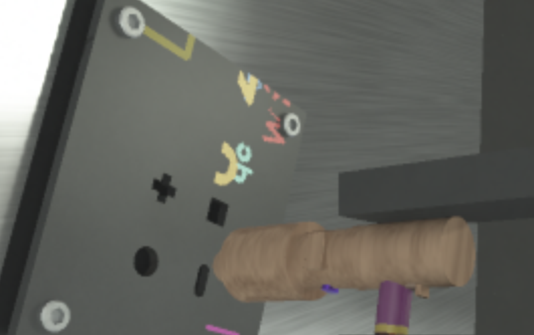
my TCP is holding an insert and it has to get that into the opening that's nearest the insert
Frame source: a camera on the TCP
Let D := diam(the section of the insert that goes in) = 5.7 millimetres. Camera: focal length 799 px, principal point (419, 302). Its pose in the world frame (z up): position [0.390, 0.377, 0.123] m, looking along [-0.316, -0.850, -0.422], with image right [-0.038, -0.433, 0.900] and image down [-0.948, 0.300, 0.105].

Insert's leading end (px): (224, 266)
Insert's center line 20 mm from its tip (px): (314, 260)
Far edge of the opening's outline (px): (158, 262)
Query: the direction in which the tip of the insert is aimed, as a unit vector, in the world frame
[-0.16, -0.08, -0.98]
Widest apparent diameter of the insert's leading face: 33 px
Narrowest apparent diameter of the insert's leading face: 24 px
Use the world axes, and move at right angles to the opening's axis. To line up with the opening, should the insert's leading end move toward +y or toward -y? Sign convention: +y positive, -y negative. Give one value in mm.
-4.4
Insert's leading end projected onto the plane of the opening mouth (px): (126, 259)
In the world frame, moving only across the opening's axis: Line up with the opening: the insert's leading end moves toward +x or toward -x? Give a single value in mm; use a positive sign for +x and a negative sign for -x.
-1.6
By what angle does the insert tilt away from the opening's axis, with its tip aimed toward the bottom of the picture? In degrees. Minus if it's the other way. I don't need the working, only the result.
6
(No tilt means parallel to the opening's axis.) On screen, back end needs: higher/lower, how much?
Lower, 6°
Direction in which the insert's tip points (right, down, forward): [-0.84, 0.02, 0.53]
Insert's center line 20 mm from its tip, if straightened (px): (313, 273)
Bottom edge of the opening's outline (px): (145, 276)
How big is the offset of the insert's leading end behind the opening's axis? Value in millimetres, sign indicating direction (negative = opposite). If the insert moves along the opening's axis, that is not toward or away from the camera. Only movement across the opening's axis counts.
-4.7
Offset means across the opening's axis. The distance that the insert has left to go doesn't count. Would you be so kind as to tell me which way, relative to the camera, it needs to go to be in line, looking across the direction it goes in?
Away from the camera
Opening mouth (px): (146, 261)
